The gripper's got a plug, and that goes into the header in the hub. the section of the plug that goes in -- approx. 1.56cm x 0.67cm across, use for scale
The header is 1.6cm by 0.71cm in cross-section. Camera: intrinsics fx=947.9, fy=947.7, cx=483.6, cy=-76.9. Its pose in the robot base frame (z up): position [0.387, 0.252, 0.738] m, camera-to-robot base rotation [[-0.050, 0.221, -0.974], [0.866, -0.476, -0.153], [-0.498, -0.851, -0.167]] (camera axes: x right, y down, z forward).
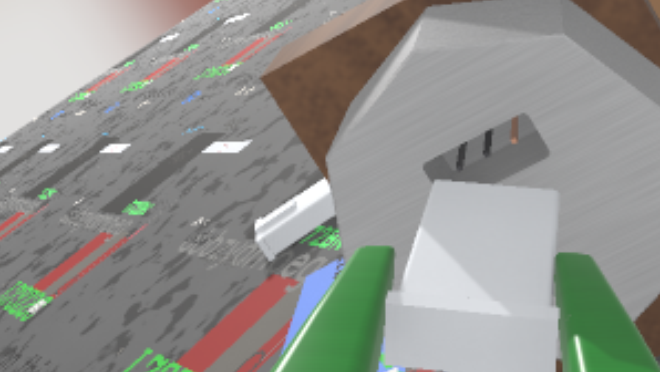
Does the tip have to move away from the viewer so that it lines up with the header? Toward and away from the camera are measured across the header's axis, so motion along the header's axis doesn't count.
No
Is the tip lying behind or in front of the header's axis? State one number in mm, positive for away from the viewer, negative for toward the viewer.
2.2
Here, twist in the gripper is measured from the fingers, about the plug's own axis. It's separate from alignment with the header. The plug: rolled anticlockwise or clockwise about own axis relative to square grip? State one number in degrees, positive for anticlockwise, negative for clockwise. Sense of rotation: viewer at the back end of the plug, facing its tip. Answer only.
0
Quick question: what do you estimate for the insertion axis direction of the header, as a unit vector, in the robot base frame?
[-1.00, 0.00, 0.00]
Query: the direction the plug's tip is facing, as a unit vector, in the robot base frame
[-1.00, 0.07, 0.00]
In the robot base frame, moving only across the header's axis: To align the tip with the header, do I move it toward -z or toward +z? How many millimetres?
2.8 mm +z
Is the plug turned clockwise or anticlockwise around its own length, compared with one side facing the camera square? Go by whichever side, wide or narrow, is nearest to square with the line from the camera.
Anticlockwise
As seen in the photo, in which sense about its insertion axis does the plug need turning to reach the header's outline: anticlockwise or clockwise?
anticlockwise
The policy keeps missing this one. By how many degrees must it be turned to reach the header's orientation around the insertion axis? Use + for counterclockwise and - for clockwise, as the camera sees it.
32°
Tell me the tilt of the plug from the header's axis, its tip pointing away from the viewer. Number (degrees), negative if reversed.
-2
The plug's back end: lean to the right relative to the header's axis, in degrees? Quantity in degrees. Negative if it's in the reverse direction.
-3
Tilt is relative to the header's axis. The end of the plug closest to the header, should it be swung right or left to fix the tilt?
It should be swung left.
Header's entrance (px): [486, 160]
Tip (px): [495, 207]
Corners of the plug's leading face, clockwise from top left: [433, 178], [559, 189], [557, 237], [432, 226]
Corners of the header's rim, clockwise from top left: [420, 165], [525, 111], [552, 155], [447, 207]
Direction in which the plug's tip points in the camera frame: [0.11, -0.25, 0.96]
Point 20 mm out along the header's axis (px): [477, 243]
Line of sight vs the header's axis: 27°
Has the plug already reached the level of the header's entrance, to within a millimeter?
No
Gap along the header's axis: 8.0 mm
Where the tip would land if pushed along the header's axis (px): [497, 176]
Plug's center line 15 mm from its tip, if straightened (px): [490, 278]
